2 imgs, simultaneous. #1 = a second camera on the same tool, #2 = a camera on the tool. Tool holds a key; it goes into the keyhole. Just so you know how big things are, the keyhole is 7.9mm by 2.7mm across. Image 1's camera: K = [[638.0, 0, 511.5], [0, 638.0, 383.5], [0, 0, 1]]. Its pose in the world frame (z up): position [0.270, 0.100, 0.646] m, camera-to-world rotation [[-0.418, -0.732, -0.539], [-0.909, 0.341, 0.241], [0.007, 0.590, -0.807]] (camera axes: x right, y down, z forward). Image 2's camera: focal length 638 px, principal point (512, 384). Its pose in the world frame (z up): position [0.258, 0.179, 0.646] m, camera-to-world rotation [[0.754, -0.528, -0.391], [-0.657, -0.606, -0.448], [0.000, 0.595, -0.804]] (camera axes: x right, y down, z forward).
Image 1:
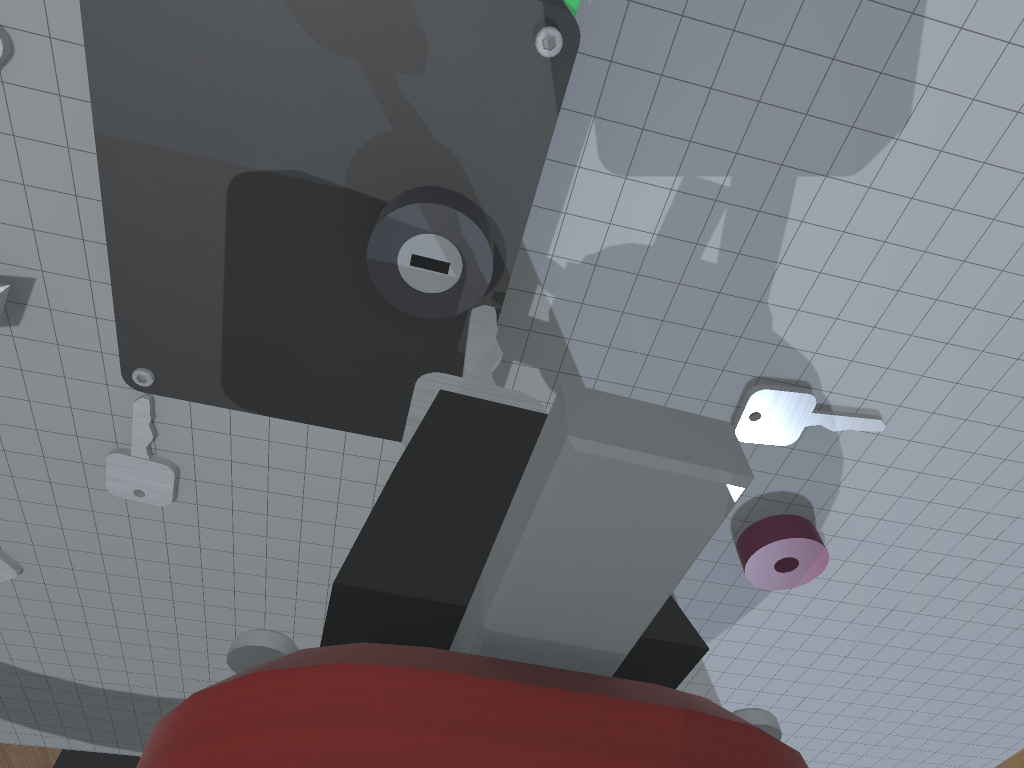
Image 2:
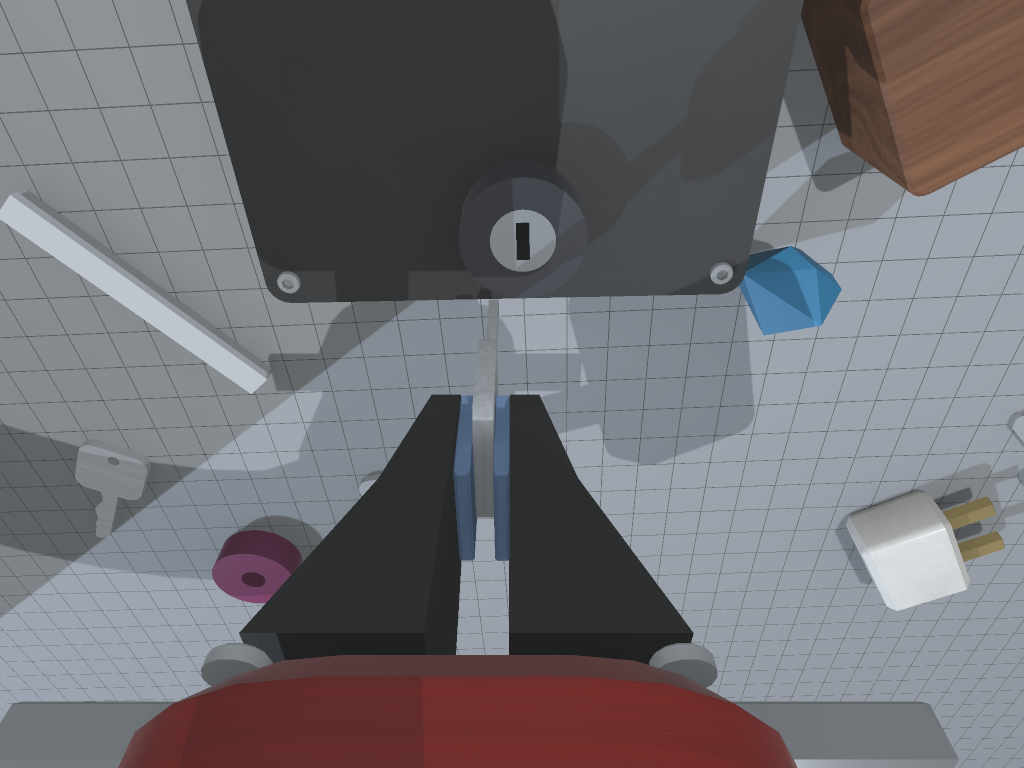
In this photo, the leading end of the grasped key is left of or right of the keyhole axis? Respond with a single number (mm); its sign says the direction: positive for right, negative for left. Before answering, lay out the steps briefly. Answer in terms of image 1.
Tip at (488, 309), keyhole at (430, 264)
Gap along the axis ≈ 1.9 mm
Pushed straight in, it lands at (488, 305)
Its miss has a component of 63.4 px right
Scale that way ≈ 4.86 px/mm
Offset = 63.4 / 4.86 = 13.0 mm
Answer: 13.0
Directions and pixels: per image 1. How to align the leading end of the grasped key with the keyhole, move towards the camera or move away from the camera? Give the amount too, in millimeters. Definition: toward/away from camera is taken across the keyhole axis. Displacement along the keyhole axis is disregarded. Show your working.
Image 1: tip at (488, 309), keyhole at (430, 264)
Image 2: tip at (494, 307), keyhole at (523, 241)
Let g be the gap along the axis, d the offset away from image 1's camera, and s the offset to the right in image 1
s ≈ 13.1 mm
In image 1 it looks 6.3 mm out along the axis: 0.44 g + 0.89 d - 0.1 s = 6.3
In image 2 it looks -6.4 mm across the axis (right is positive): -1.0 d + 0.08 s = -6.4
Solving: g = 2.2 mm, d = 7.4 mm
Answer: 7.4 mm towards
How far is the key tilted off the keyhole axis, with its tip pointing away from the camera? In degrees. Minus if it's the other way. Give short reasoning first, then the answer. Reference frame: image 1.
If it were straight, the key would be seen about 30° from end-on
It's seen about 30° from end-on
Its tail end leans 30 - 30 = 0°
Answer: 0
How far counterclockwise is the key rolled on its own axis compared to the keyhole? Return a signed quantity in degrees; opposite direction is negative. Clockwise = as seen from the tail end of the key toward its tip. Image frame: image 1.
-1
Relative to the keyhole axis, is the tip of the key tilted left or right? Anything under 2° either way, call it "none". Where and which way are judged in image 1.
none
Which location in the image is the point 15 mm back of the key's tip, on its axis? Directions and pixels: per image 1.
(485, 349)
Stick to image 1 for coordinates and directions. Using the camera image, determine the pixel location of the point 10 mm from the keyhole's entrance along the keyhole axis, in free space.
(424, 287)
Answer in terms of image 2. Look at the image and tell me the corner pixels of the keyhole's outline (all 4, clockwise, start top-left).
(515, 222), (529, 222), (529, 259), (516, 260)
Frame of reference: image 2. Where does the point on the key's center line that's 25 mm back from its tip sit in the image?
(490, 375)
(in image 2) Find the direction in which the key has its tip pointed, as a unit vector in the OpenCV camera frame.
[0.01, -0.58, 0.81]
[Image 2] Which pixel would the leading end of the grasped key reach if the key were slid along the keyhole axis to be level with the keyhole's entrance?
(494, 303)
